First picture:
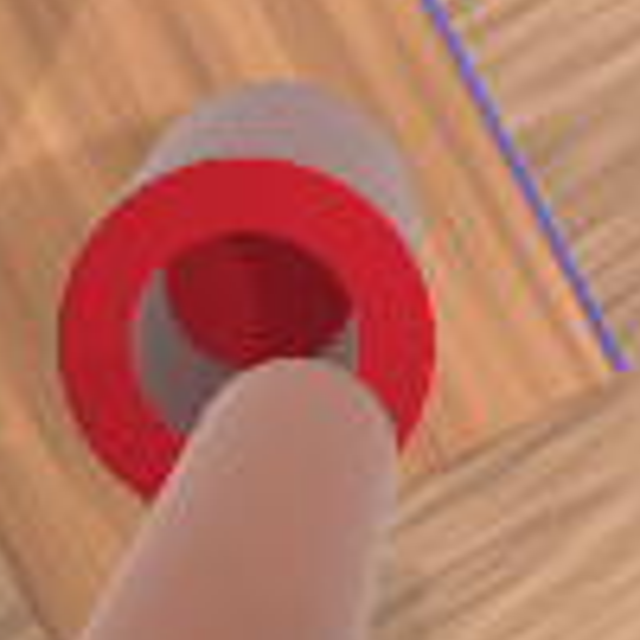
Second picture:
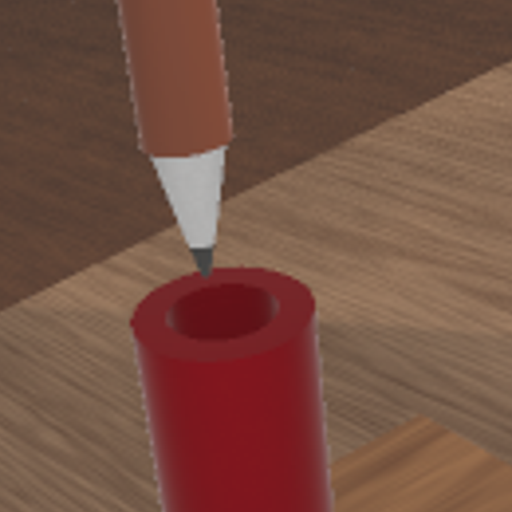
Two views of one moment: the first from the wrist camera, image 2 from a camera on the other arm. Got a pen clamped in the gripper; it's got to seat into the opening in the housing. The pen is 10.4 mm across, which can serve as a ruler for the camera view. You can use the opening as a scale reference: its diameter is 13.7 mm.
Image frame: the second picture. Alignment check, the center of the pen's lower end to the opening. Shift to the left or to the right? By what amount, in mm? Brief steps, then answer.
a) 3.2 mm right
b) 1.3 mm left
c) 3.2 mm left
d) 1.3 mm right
Leading end at [206, 275], opening at [222, 311]
Gap along the axis ≈ 7.7 mm
Pushed straight in, it lands at [213, 331]
Its miss has a component of 11.1 px to the left
Scale that way ≈ 8.3 px/mm
Offset = 11.1 / 8.3 = 1.3 mm
=> d

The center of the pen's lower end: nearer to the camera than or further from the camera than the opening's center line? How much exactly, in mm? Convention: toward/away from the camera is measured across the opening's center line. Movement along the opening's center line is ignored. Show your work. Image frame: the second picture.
Leading end at [206, 275], opening at [222, 311]
Gap along the axis ≈ 7.7 mm
Pushed straight in, it lands at [213, 331]
Its miss has a component of 19.0 px nearer to the camera
Scale that way ≈ 4.18 px/mm
Offset = 19.0 / 4.18 = 4.5 mm
=> 4.5 mm nearer

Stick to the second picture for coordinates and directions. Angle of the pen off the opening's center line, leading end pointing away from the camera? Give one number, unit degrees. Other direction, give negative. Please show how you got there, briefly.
If it were straight, the pen would be seen about 62° from end-on
It's seen about 65° from end-on
Its back end leans 65 - 62 = 3° further from the camera, so its leading end points nearer to the camera
=> -3
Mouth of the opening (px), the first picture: [245, 344]
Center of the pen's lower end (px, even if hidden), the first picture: [317, 397]
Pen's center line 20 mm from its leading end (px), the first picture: [290, 472]
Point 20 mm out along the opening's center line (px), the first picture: [230, 408]
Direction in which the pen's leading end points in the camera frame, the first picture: [0.12, -0.07, 0.99]
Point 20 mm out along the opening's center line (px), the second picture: [202, 161]
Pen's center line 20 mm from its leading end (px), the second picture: [182, 111]
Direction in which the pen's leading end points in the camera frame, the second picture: [0.15, 0.89, 0.44]
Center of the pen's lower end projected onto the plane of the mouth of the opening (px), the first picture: [319, 373]
